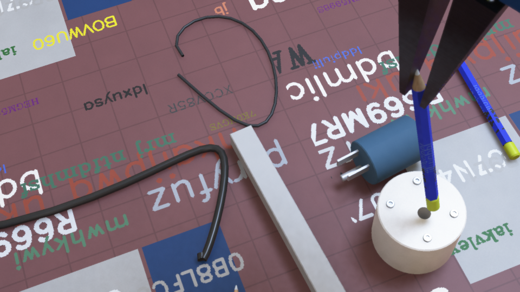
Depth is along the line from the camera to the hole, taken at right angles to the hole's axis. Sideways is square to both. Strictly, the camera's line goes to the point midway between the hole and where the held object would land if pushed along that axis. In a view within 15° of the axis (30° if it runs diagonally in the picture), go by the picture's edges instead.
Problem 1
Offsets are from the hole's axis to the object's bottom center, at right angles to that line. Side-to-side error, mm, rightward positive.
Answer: 4 mm
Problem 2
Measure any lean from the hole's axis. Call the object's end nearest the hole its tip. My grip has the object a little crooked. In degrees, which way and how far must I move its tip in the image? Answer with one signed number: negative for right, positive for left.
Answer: 15°
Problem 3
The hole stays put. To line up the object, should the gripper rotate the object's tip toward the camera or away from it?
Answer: Rotate the tip 5° away from the camera.
